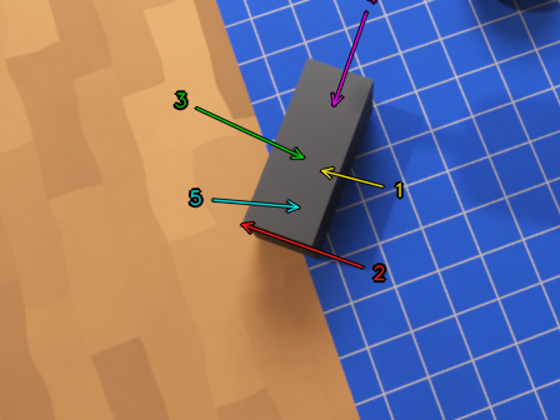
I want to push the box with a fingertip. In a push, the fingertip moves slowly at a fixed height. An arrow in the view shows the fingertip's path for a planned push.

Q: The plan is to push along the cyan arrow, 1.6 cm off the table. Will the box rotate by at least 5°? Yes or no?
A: Yes

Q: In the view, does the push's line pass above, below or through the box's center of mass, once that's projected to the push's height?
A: Below it

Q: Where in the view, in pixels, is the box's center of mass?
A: (313, 161)

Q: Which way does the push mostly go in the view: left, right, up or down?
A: right

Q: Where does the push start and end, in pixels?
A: From (213, 200) to (298, 207)
